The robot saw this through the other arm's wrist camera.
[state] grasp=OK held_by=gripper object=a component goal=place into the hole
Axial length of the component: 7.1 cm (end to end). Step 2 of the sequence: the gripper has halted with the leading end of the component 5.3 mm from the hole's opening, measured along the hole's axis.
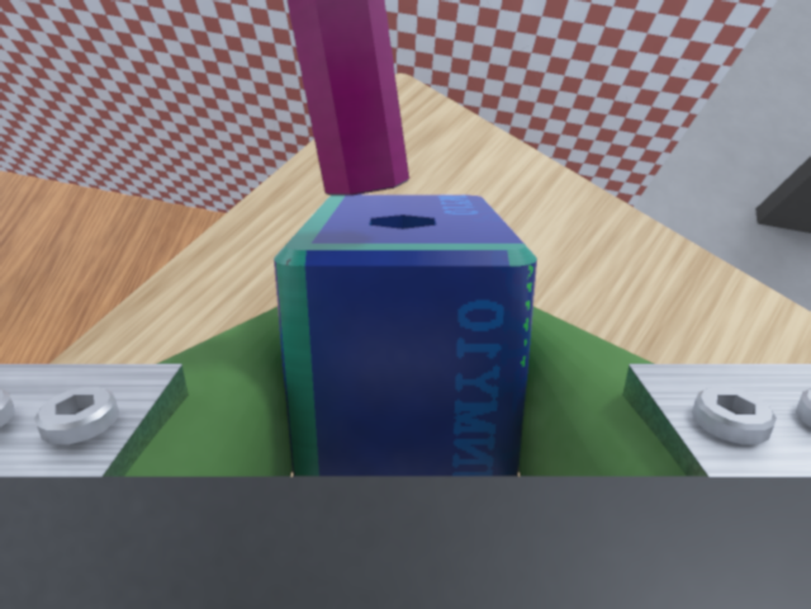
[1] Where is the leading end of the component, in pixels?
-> (368, 188)

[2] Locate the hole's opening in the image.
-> (402, 221)

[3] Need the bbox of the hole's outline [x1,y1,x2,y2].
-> [368, 214, 436, 228]

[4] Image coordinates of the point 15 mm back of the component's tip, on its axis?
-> (342, 37)

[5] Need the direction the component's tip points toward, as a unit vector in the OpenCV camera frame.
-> [0.15, 0.93, 0.33]

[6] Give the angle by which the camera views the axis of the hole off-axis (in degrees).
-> 79°

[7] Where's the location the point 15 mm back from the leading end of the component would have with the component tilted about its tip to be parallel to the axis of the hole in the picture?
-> (364, 36)

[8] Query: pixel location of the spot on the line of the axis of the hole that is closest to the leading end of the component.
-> (402, 179)

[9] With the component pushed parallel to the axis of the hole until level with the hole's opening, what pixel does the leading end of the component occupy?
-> (369, 236)

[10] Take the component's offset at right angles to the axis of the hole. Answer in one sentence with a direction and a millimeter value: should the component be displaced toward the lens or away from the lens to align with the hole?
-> It should be displaced 8.7 mm away from the lens.

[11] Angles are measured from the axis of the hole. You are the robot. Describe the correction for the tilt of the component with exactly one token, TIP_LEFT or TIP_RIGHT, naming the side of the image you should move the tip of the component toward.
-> TIP_LEFT

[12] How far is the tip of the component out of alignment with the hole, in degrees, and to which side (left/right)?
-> 8 degrees, right

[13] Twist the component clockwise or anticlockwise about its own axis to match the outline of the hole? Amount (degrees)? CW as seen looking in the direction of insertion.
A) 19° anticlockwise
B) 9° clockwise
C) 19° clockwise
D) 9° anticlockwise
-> A

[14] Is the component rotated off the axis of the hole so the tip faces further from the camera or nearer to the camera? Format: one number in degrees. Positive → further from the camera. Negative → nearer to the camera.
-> -1

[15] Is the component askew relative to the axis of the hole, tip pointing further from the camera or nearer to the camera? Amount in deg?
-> Nearer, 1°
